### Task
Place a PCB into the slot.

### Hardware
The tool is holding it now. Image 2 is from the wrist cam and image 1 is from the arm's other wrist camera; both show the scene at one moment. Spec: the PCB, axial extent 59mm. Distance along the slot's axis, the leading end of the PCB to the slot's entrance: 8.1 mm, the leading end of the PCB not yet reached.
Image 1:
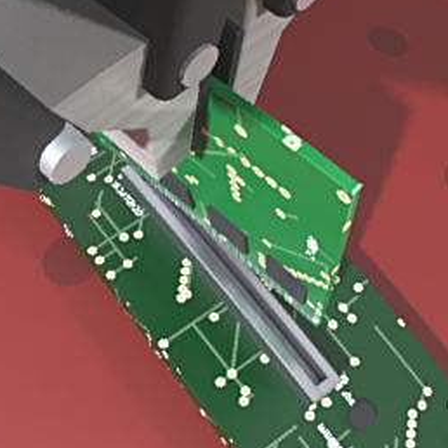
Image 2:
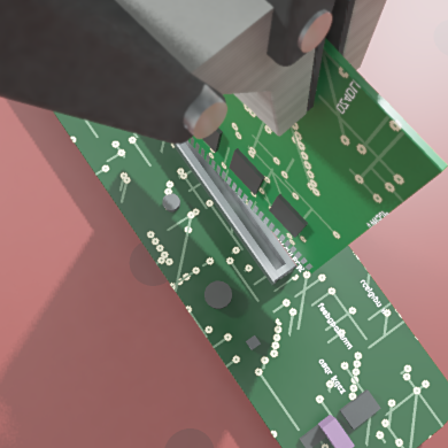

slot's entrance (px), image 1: x=225, y=264
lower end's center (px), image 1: x=203, y=223
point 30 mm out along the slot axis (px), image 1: x=236, y=191
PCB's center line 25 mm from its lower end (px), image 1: x=185, y=166
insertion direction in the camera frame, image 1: [0.07, 0.30, 0.95]
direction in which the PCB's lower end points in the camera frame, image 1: [0.21, 0.20, 0.96]
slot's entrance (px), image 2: x=213, y=171
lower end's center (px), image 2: x=229, y=182
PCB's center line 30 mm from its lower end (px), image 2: x=251, y=118
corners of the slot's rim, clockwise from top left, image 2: x=143, y=83, x=153, y=77, x=286, y=263, x=276, y=270
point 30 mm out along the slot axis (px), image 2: x=207, y=121
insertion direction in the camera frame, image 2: [-0.07, 0.16, 0.98]
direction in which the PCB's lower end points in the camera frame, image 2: [-0.22, 0.26, 0.94]
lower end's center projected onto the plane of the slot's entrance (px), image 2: x=230, y=192
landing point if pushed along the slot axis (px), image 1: x=202, y=240
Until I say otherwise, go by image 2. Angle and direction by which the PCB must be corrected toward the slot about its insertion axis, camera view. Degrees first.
8° clockwise
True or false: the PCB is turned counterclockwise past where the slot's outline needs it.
True
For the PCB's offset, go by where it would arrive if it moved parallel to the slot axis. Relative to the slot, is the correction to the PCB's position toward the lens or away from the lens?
Away from the lens
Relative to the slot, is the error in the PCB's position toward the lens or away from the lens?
Toward the lens
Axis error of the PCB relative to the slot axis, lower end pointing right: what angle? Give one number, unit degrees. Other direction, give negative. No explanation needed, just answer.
-9
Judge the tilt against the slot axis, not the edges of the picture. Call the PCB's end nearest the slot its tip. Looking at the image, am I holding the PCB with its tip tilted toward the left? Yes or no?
Yes
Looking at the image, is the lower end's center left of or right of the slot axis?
right
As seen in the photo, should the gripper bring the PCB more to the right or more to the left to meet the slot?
It should bring it more to the left.
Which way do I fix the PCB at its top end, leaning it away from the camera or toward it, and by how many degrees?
Toward the camera, 5°
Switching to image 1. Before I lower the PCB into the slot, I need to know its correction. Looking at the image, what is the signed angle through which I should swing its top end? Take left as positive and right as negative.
-8°
